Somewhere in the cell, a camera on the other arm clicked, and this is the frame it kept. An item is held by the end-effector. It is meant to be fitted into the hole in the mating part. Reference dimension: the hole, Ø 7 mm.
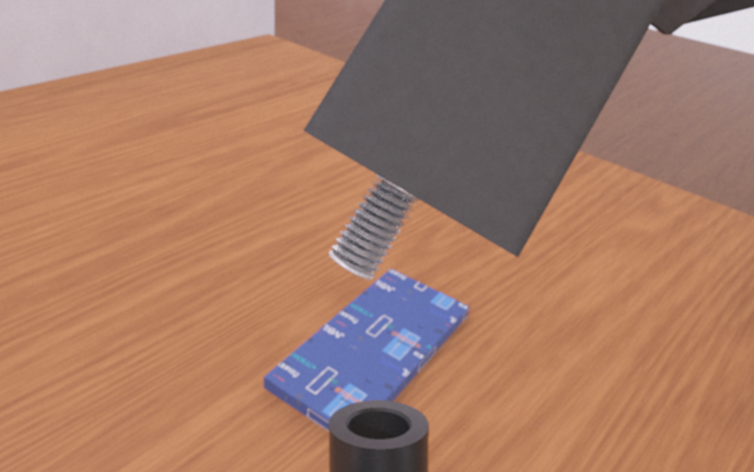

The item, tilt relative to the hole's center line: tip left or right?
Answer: Left

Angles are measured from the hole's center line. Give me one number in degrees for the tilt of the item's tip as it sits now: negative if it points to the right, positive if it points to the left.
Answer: +31°

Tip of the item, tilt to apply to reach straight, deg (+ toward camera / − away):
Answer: -3°

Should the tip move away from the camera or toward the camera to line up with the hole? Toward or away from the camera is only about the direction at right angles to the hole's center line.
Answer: Toward

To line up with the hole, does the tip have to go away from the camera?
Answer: No

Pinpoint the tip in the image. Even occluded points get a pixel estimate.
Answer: [350, 266]

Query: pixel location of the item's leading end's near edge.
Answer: [350, 272]

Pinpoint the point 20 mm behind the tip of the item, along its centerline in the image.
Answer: [442, 113]

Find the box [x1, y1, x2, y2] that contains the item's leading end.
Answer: [328, 253, 371, 280]

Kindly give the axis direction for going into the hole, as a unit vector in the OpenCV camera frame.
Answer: [0.01, 0.99, 0.13]

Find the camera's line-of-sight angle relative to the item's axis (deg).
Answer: 80

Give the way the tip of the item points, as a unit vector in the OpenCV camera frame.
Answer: [-0.51, 0.86, 0.09]

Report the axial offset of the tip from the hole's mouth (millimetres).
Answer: 18.2

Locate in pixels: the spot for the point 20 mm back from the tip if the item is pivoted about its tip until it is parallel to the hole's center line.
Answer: [348, 87]

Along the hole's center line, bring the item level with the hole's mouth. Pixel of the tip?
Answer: [351, 418]
